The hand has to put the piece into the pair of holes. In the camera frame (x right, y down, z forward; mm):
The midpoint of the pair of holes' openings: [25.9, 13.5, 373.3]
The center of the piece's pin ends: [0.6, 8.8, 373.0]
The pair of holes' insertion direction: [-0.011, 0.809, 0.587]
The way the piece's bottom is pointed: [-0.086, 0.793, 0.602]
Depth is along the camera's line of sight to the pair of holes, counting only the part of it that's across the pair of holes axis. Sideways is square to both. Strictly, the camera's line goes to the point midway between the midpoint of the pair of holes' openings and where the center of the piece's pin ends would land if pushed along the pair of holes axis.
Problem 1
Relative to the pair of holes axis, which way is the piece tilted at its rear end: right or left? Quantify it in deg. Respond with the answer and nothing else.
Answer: right, 4.3 degrees
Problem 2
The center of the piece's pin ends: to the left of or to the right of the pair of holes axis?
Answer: left
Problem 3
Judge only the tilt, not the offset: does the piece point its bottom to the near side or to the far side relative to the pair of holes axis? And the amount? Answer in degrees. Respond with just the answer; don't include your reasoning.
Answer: far side, 1.0 degrees
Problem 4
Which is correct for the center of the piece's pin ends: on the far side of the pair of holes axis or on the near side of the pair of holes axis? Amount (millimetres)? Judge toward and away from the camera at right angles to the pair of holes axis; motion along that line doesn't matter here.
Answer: far side, 1 mm
